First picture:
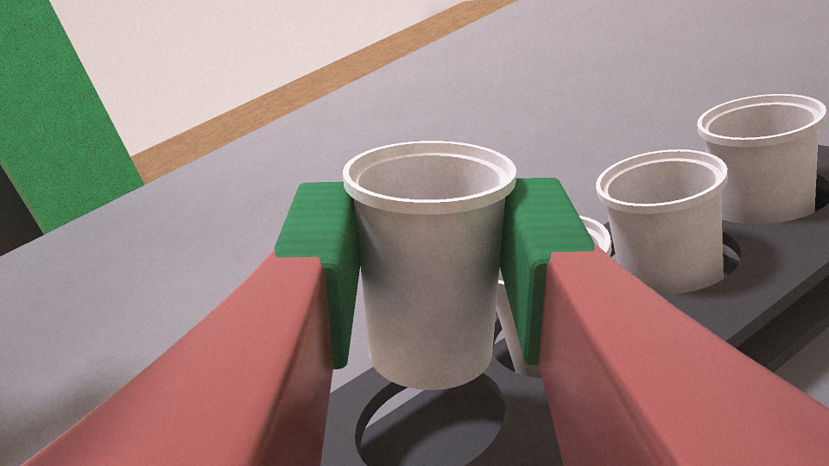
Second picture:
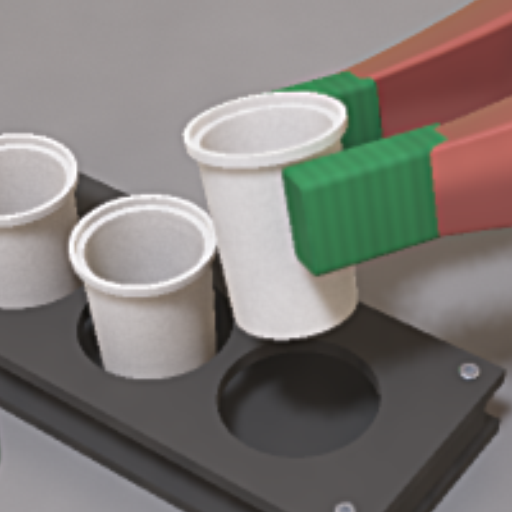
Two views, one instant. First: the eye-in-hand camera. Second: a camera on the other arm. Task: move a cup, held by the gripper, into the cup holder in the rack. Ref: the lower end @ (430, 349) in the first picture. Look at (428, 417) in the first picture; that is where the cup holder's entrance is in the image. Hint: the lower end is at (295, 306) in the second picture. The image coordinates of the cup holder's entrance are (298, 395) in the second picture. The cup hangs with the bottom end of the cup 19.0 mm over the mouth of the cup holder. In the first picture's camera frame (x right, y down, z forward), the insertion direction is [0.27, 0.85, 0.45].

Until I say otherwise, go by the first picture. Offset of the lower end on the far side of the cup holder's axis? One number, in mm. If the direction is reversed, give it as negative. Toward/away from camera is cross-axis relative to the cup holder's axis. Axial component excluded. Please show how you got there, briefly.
The first picture: lower end at (430, 349), cup holder at (428, 417)
The second picture: lower end at (295, 306), cup holder at (298, 395)
Let g be the gap along the axis, d the offset away from the first picture's camera, and s the offset to the right in the first picture
s ≈ 4.9 mm
In the first picture it looks 11.9 mm out along the axis: 0.75 g + 0.66 d - 0.02 s = 11.9
In the second picture it looks 17.4 mm out along the axis: 0.69 g - 0.38 d + 0.61 s = 17.4
Solving: g = 19.0 mm, d = -3.4 mm
Answer: -3.4
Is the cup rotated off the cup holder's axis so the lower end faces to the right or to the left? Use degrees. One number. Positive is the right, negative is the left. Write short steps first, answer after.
Lower end at (430, 349)
30 mm back along its center line: (429, 210)
If it were straight, that would be at (385, 218)
The difference has a component of 43.3 px to the right
At about 5.67 px/mm, that's 43.3 / 5.67 = 7.6 mm
Its upper end leans asin(7.6 / 30) = 15° that way, so its lower end points to the left
Answer: -15
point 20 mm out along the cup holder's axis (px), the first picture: (402, 344)
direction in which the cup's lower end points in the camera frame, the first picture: [0.02, 0.89, 0.45]
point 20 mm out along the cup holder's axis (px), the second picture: (295, 323)
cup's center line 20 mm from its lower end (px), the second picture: (280, 213)
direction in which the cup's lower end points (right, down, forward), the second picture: [0.12, 0.83, 0.55]
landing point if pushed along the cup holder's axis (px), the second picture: (299, 374)
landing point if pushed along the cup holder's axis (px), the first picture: (454, 419)
